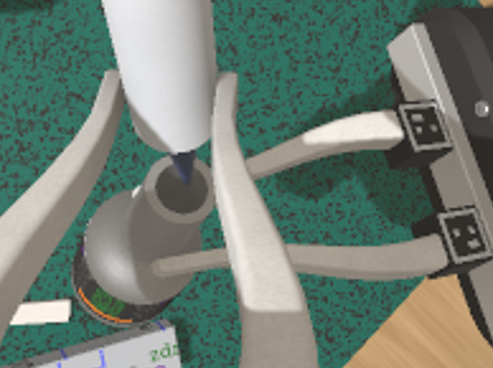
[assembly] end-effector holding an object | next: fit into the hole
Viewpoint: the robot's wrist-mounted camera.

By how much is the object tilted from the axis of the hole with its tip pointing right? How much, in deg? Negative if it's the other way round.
17
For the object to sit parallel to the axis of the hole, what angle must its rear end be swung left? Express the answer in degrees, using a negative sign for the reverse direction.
-17
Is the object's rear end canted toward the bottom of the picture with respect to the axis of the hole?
No
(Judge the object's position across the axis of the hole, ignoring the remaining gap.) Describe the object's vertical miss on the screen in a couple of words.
Too far up
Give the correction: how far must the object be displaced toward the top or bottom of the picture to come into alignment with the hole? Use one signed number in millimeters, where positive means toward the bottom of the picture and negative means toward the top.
+1.3 mm
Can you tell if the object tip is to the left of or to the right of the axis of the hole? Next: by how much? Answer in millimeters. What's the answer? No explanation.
0.8 mm right
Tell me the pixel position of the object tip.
[187, 180]
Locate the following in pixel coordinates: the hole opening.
[182, 188]
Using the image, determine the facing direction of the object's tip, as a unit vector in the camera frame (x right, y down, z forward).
[-0.02, 0.48, 0.88]
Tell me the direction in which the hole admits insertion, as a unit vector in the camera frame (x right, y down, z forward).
[-0.32, 0.41, 0.86]
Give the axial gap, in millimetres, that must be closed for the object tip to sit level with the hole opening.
1.7 mm
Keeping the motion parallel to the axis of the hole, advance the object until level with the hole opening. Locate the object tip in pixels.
[185, 183]
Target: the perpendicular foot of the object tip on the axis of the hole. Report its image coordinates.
[183, 185]
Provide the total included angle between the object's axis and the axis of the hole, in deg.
18
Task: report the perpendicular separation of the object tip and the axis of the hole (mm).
1.5
